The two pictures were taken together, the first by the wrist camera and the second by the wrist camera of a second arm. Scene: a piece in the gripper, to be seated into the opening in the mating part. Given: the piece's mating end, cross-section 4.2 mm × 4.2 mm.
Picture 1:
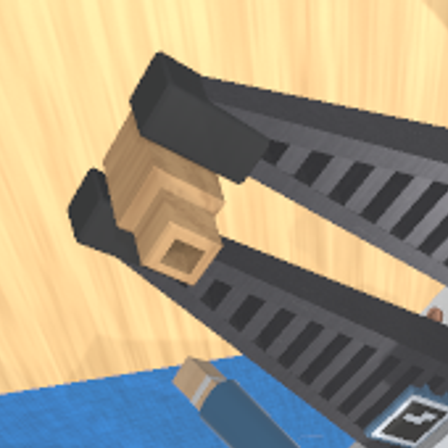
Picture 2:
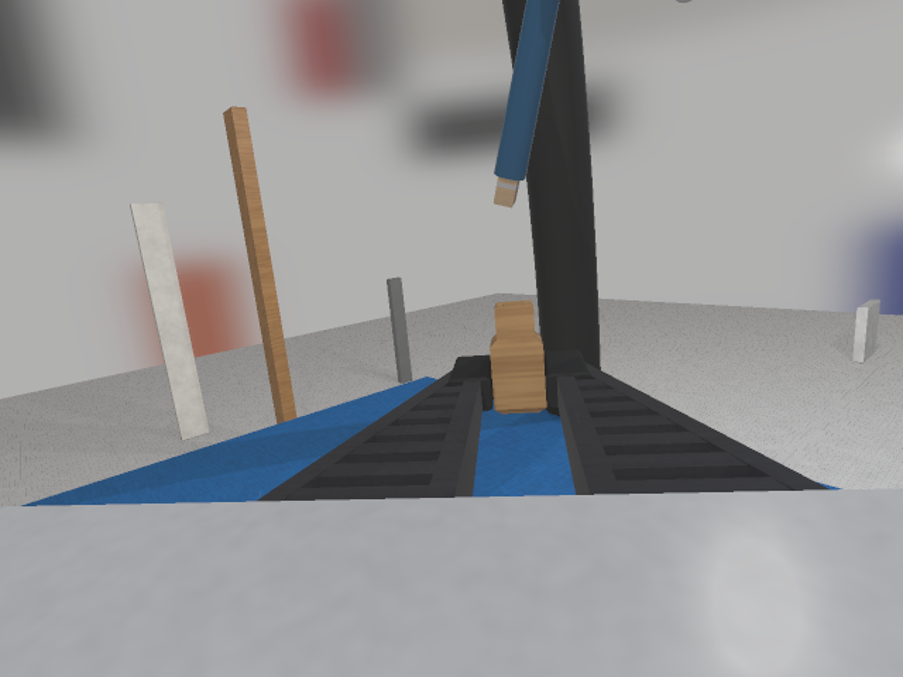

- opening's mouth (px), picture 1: (182, 257)
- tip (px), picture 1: (189, 370)
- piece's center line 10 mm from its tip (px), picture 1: (238, 420)
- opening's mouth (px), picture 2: (513, 303)
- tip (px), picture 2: (504, 202)
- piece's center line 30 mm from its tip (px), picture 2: (534, 46)
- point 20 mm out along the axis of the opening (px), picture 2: (507, 210)
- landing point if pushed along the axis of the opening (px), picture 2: (511, 301)
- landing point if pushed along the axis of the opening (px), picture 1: (160, 250)
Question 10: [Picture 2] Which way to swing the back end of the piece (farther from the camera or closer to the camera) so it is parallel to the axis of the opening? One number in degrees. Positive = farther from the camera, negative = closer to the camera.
23
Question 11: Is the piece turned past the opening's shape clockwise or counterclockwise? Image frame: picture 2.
clockwise
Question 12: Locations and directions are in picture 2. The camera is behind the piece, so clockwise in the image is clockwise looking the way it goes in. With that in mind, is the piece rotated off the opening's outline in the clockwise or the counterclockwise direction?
It's rotated off in the clockwise direction.
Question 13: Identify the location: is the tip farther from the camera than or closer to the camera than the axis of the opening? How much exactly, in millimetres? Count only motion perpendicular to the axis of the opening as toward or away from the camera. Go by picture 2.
farther, 3.2 mm
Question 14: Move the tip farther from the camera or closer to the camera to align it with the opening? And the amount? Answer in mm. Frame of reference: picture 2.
closer, 3.2 mm
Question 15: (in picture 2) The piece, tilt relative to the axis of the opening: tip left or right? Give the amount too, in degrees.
left, 14 deg
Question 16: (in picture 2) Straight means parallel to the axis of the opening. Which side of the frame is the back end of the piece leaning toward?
Right
